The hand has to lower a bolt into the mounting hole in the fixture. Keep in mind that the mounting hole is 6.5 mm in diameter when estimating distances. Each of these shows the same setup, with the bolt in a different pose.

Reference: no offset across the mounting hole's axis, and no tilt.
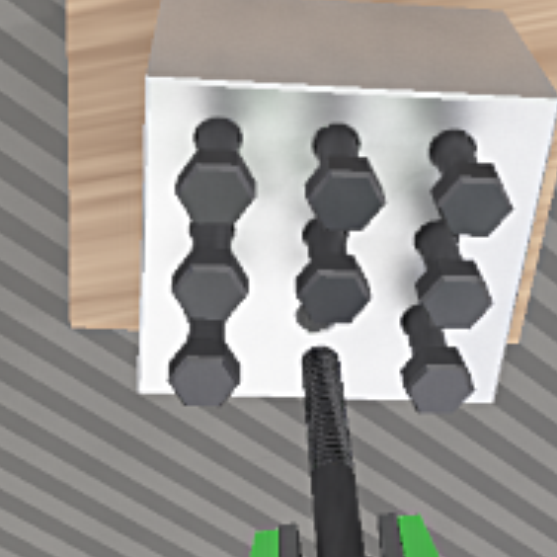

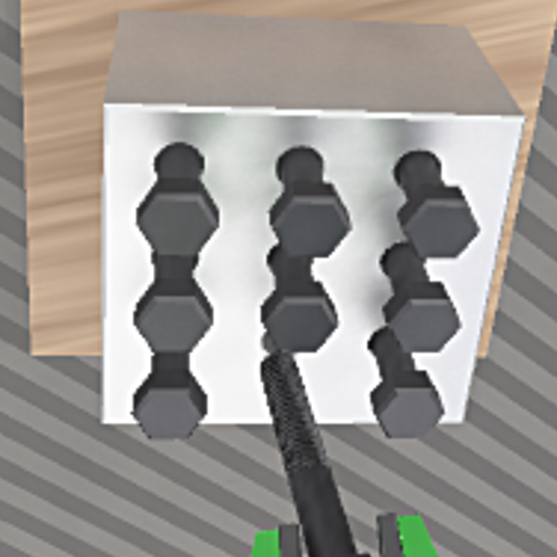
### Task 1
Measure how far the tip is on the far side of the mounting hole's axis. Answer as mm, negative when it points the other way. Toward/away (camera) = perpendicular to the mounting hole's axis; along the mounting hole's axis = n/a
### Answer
-1
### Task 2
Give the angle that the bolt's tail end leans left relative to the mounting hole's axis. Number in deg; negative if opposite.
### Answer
-7
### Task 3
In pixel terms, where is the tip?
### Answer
(277, 365)
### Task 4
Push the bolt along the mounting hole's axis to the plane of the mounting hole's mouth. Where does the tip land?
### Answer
(274, 336)
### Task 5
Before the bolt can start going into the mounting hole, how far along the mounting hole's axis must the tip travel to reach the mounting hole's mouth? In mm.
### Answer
7 mm

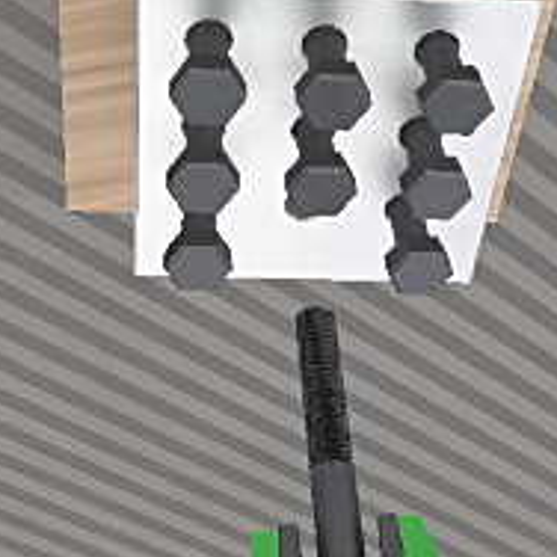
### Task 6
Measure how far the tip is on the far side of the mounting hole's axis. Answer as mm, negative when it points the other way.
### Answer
-2
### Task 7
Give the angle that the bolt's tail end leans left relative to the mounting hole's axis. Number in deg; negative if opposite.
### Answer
0
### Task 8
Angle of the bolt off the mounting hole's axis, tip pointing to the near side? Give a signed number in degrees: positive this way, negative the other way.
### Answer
13
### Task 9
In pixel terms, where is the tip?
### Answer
(314, 315)
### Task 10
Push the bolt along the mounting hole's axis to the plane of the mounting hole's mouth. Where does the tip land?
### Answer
(301, 195)
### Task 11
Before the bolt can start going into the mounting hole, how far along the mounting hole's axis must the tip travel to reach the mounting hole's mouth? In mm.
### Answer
26 mm

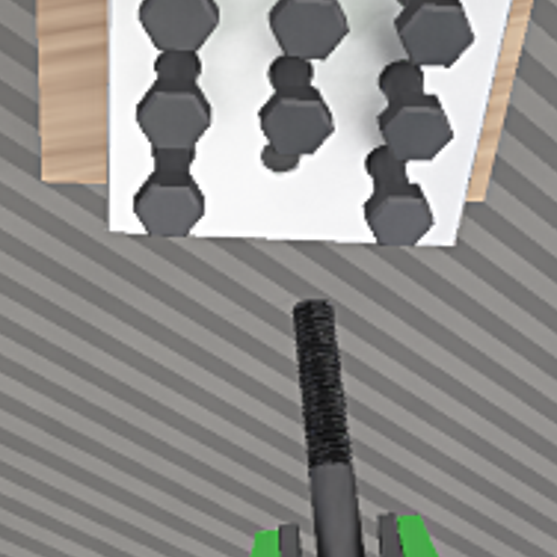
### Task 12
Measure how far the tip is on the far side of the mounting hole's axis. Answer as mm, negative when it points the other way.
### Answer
7
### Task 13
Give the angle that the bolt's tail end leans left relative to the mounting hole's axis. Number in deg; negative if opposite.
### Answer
-1
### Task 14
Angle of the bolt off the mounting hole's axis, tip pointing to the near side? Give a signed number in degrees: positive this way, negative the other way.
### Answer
21
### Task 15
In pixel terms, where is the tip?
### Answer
(312, 307)
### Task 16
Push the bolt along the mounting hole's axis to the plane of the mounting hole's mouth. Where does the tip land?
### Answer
(299, 188)
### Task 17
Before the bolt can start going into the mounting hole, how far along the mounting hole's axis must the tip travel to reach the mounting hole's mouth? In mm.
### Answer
28 mm

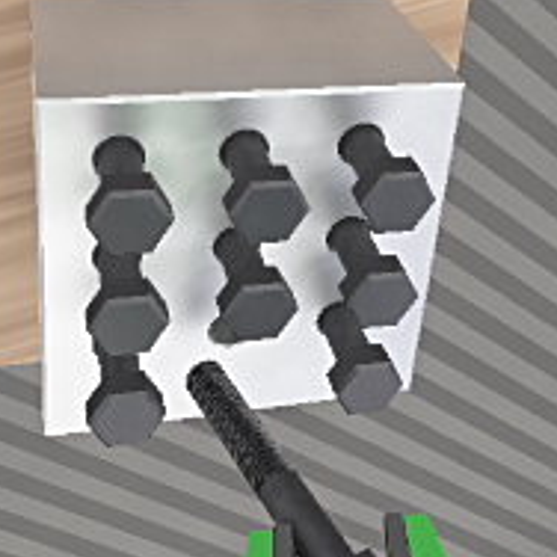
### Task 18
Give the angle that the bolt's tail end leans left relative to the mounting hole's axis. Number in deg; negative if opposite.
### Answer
-16
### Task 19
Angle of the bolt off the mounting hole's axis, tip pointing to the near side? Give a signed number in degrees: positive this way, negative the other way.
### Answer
5
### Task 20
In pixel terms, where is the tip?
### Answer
(202, 374)
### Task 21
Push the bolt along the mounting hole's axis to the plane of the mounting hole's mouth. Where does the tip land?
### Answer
(194, 342)
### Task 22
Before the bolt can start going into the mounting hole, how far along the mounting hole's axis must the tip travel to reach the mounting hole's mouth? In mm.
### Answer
7 mm

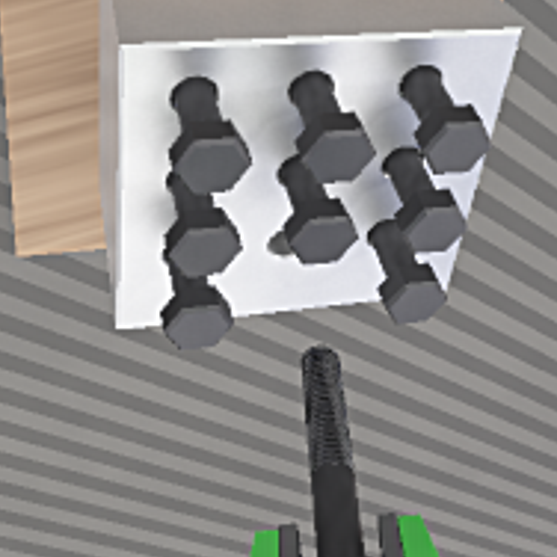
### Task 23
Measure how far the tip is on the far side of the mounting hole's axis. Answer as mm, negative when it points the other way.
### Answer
3
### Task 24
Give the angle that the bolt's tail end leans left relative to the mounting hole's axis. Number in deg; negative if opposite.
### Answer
8
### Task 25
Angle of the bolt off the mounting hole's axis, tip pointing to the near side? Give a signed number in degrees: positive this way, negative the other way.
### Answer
-13
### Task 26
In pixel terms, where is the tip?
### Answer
(320, 359)
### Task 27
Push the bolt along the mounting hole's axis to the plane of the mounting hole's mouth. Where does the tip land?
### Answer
(288, 258)
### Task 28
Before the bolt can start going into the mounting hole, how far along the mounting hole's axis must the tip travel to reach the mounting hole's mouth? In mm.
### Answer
21 mm

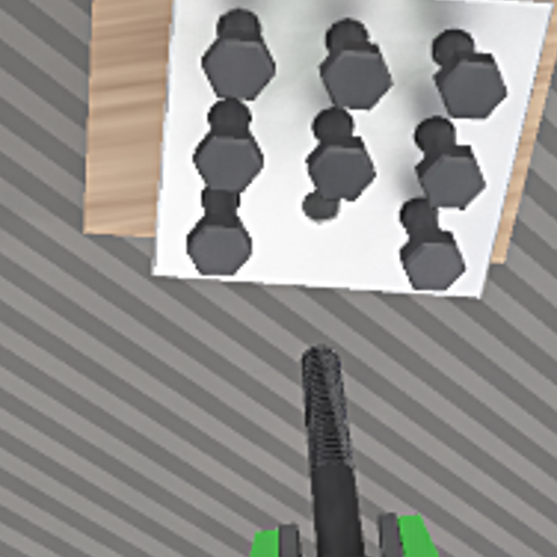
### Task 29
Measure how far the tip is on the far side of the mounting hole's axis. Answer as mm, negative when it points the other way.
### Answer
9
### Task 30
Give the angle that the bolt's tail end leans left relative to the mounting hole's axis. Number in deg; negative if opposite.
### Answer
0
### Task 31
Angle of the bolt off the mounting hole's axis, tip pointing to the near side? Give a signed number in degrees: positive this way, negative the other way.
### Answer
0
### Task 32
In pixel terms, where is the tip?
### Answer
(320, 359)
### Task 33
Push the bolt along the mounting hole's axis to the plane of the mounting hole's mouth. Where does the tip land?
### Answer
(308, 250)
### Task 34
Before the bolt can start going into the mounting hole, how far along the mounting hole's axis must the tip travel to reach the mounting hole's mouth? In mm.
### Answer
28 mm

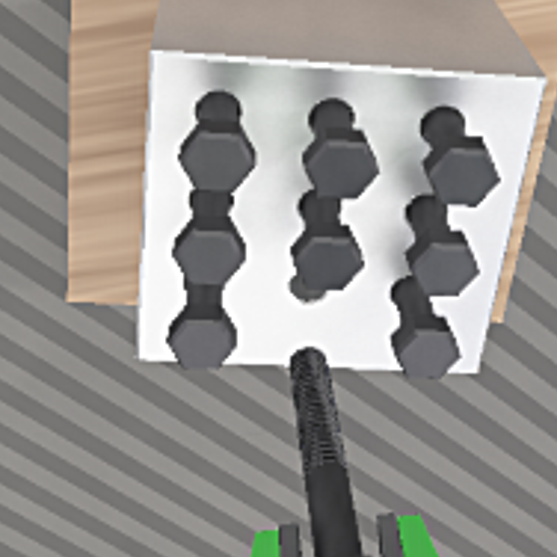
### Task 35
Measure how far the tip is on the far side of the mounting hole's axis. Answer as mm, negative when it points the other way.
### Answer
1
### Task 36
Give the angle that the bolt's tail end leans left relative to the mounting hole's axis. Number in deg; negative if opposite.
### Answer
-2
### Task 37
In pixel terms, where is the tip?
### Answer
(307, 360)
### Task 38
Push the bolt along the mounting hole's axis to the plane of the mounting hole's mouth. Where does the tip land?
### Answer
(300, 290)
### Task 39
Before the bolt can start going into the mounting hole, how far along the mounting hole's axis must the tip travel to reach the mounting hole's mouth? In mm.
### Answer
17 mm
